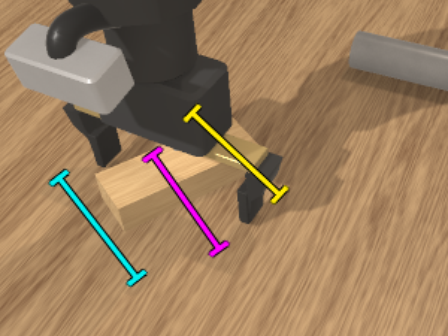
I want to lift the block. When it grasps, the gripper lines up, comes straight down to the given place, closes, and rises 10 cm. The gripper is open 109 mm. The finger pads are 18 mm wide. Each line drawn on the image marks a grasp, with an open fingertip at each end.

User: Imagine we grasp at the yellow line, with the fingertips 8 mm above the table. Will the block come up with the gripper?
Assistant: Yes
